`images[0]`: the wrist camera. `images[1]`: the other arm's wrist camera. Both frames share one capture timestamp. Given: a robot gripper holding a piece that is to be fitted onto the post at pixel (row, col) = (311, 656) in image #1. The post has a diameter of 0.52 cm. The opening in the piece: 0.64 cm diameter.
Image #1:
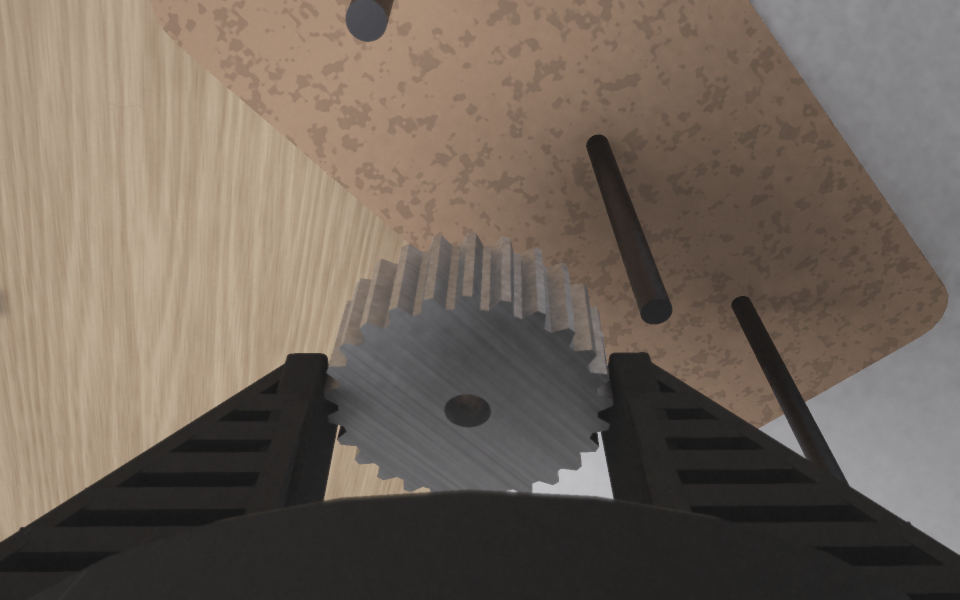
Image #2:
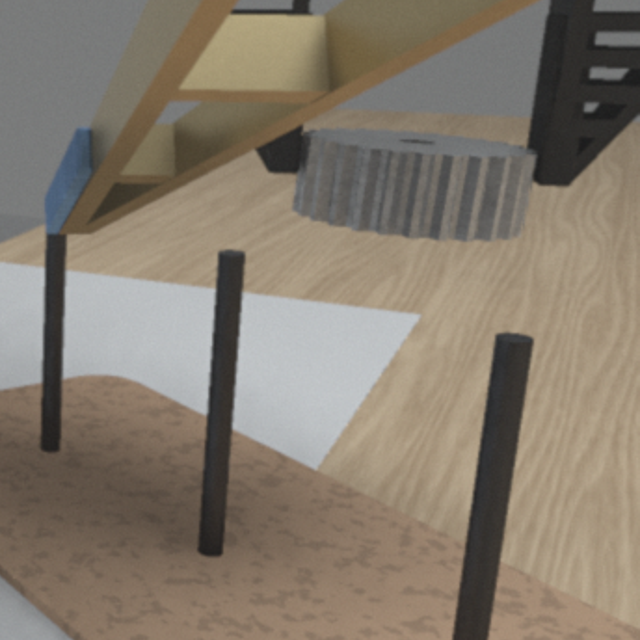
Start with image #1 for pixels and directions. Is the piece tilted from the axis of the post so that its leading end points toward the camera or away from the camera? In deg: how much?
Toward, 1°
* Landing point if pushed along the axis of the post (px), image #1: (470, 310)
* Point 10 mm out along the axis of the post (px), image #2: (235, 201)

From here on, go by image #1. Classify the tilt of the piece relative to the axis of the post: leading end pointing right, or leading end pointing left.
Right
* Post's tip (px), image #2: (231, 252)

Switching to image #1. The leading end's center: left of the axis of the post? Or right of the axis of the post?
Left

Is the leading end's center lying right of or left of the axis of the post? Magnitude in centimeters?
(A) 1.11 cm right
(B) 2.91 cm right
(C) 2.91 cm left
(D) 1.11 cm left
C
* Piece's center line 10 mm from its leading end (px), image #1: (468, 389)
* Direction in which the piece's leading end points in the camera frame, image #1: [0.03, -0.61, 0.79]

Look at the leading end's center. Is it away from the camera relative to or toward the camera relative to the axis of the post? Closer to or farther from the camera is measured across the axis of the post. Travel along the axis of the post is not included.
Toward

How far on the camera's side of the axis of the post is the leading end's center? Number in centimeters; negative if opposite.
0.70
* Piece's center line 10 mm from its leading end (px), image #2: (412, 164)
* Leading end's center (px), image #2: (403, 219)
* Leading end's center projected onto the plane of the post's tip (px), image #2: (398, 262)
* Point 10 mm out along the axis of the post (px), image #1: (670, 351)
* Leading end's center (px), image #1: (471, 343)
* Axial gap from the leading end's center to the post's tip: 0.82 cm

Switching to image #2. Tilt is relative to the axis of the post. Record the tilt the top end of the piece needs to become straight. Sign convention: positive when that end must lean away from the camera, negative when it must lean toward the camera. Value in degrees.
-2°

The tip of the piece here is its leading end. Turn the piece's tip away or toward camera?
away
